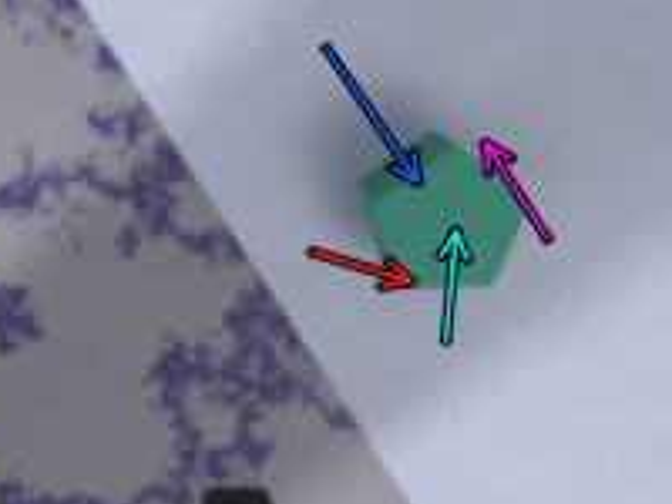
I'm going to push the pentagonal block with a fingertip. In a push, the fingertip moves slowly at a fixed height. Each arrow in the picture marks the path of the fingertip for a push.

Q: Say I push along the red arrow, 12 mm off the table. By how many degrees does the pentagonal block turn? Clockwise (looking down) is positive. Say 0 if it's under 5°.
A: -26

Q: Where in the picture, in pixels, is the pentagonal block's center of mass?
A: (438, 214)

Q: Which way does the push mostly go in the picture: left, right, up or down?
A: right

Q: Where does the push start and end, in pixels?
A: From (312, 252) to (410, 281)
